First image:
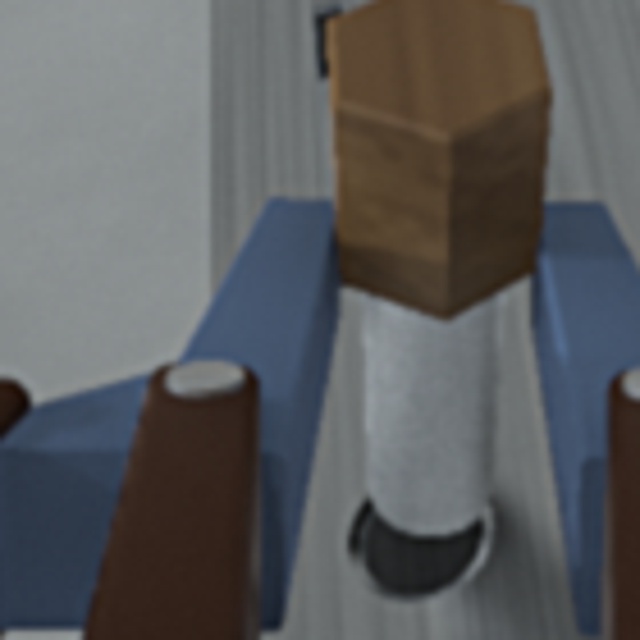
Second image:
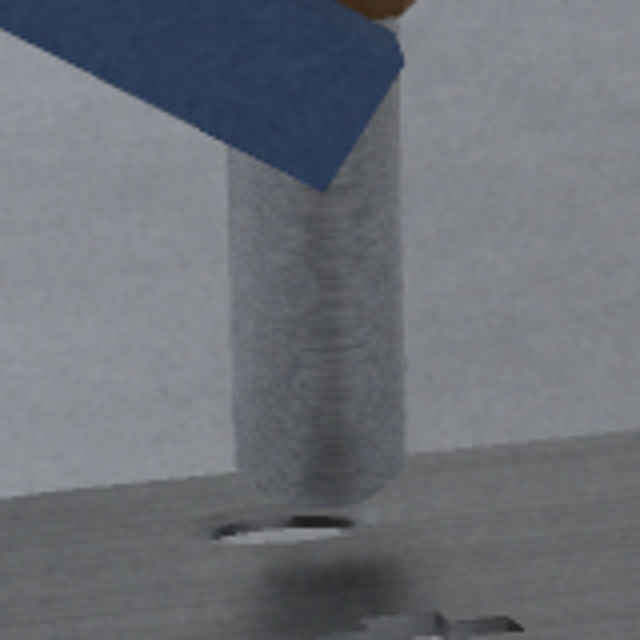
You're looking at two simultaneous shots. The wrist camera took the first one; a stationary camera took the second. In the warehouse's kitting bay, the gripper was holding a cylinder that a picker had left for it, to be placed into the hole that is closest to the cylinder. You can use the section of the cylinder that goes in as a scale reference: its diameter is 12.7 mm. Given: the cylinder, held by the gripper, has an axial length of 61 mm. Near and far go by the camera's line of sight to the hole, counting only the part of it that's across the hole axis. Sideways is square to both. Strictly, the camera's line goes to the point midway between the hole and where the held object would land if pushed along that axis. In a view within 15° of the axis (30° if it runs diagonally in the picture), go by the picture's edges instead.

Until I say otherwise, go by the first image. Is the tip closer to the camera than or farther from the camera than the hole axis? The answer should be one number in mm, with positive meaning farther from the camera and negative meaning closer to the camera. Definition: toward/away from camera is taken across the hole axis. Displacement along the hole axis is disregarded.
2.0
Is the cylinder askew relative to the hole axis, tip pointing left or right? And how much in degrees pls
Left, 13.3 degrees
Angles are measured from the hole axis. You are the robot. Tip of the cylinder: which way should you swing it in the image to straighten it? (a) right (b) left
a
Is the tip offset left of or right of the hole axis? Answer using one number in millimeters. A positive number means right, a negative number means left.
2.7
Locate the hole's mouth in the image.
(419, 533)
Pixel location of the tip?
(430, 490)
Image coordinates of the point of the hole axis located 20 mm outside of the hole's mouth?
(370, 422)
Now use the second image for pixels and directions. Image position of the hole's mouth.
(283, 522)
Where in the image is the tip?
(320, 483)
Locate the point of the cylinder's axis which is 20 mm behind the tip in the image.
(315, 229)
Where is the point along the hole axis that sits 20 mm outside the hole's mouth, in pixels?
(263, 253)
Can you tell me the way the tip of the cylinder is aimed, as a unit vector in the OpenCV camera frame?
[0.03, 0.96, 0.27]
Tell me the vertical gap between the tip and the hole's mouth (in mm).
3.0 mm
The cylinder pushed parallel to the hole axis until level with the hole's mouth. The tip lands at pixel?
(323, 523)
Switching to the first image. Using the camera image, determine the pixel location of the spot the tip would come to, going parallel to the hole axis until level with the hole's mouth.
(437, 506)
